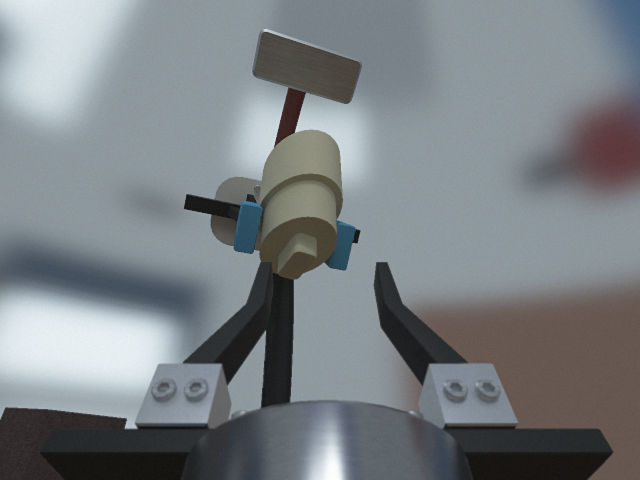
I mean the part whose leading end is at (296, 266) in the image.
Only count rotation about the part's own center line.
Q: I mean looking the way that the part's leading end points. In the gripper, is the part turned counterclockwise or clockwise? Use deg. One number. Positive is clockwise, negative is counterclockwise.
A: -10
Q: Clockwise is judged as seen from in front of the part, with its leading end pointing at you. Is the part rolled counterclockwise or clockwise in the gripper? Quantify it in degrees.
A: 10 deg clockwise
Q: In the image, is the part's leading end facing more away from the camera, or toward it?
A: toward
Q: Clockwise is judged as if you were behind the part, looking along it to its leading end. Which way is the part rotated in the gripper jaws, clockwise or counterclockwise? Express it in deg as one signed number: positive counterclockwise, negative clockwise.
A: 10
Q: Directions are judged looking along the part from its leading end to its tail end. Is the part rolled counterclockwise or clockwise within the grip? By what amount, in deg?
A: 10 deg clockwise
